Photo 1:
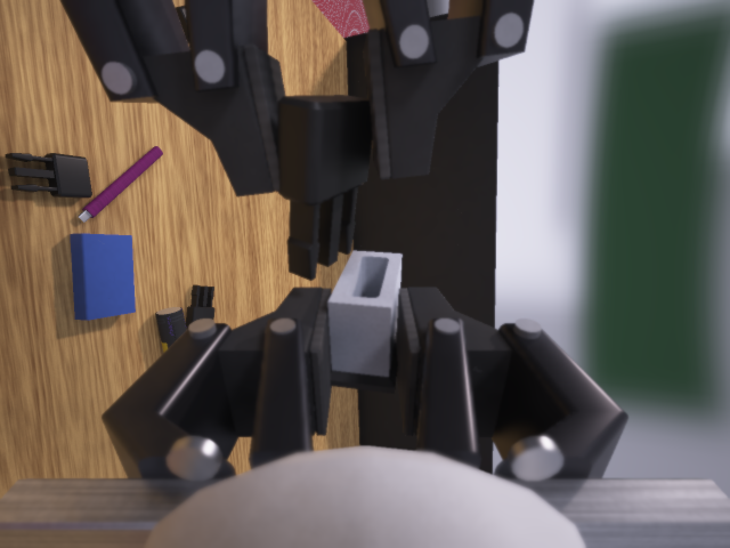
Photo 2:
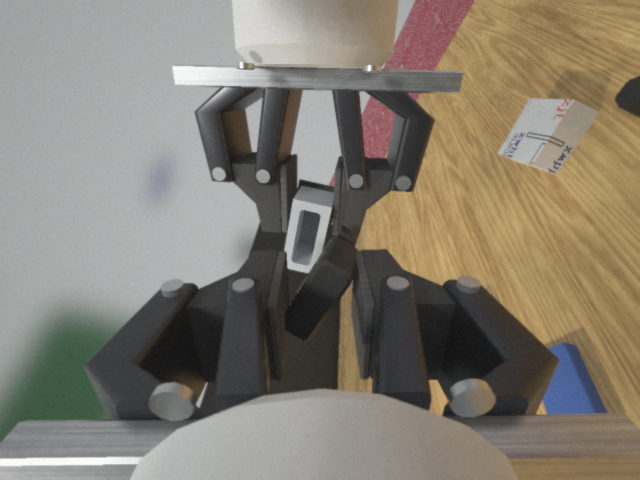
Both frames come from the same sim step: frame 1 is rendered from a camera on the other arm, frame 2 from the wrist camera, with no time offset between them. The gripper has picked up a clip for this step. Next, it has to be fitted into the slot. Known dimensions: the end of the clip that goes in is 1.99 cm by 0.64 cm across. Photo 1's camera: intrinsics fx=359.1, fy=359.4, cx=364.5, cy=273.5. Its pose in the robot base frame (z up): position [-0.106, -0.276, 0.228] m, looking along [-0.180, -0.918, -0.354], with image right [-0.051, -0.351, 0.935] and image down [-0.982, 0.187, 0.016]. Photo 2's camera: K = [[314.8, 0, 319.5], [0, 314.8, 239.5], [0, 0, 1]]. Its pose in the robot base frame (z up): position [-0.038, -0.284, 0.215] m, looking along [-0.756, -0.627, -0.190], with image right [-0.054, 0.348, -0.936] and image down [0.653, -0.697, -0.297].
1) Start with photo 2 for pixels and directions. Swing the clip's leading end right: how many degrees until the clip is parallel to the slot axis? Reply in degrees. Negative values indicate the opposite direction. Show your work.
Leading end at (337, 250)
30 mm back along its center line: (318, 293)
If it were straight, that would be at (331, 299)
The difference has a component of 14.7 px left
At about 3.83 px/mm, that's 14.7 / 3.83 = 3.8 mm
Its back end leans asin(3.8 / 30) = 7° that way, so its leading end points right
Answer: -7

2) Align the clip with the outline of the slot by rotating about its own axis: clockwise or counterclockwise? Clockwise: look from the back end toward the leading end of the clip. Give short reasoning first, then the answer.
Across its leading end, its midline runs from (329, 245) to (345, 255)
Matched to the slot, that would run from (328, 247) to (346, 252)
So it's rolled about 18° clockwise
Answer: counterclockwise

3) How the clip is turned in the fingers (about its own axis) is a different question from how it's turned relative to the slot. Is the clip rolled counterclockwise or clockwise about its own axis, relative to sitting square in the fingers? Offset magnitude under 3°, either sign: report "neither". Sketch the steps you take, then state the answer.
Across its leading end, its midline runs from (329, 245) to (345, 255)
Square in the fingers, that would run from (328, 249) to (346, 250)
So it's rolled about 30° clockwise
Answer: clockwise

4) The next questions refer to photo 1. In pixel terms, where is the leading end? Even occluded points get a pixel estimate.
(321, 261)

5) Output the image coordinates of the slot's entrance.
(369, 274)

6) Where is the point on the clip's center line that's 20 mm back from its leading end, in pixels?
(327, 180)

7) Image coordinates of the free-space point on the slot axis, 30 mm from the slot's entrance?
(369, 142)

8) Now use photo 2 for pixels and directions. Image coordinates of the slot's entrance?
(305, 238)

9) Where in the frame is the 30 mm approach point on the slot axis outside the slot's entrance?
(289, 283)

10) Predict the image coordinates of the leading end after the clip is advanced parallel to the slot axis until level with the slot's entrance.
(337, 247)

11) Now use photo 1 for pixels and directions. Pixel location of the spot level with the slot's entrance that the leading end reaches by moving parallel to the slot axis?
(322, 270)
